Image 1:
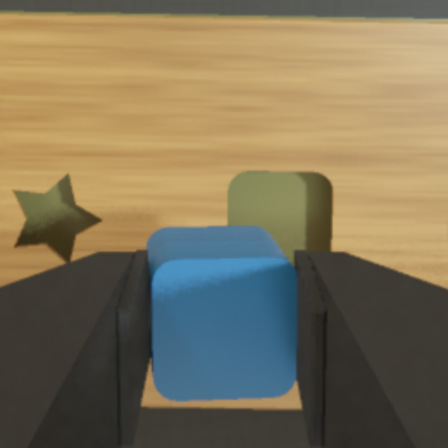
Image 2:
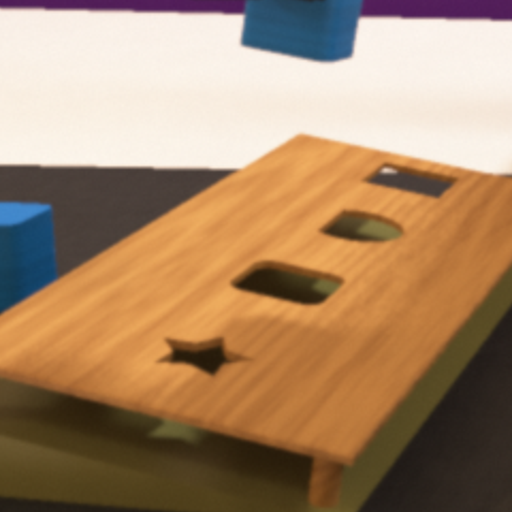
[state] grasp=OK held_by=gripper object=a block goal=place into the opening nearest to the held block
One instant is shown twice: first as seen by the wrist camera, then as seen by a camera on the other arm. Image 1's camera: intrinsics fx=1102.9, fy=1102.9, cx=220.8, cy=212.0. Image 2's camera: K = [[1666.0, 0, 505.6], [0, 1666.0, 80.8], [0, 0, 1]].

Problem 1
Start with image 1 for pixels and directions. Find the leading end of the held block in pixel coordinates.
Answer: (210, 288)

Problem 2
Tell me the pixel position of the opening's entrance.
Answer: (279, 223)

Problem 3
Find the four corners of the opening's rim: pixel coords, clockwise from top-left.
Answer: (228, 170), (334, 172), (330, 275), (226, 274)

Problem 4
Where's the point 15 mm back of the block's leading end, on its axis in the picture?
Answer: (220, 317)

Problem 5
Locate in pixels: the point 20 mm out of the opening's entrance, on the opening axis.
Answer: (286, 245)

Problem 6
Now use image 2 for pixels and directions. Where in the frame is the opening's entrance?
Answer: (288, 282)

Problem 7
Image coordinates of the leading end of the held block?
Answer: (297, 51)

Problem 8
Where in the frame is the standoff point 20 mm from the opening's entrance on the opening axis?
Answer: (300, 187)

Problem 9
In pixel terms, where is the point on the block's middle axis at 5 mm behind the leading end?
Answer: (301, 25)

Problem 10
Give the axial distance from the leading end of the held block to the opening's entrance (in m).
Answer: 0.0503 m

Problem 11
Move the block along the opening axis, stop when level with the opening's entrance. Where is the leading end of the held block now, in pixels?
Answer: (266, 302)

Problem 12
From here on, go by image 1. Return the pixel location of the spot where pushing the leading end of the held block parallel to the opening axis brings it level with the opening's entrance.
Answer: (212, 224)

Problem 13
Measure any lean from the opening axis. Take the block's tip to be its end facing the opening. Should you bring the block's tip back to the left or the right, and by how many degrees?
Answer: The right, 6°

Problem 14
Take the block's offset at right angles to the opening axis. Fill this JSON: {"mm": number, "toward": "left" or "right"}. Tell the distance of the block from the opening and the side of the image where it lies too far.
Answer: {"mm": 12.5, "toward": "left"}

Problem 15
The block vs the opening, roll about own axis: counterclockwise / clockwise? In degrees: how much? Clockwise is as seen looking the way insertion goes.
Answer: Counterclockwise, 1°

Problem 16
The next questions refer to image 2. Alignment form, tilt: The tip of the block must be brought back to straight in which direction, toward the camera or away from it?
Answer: The tip must be brought back 5° away from the camera.

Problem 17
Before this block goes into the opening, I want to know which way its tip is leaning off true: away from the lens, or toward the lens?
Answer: Toward the lens
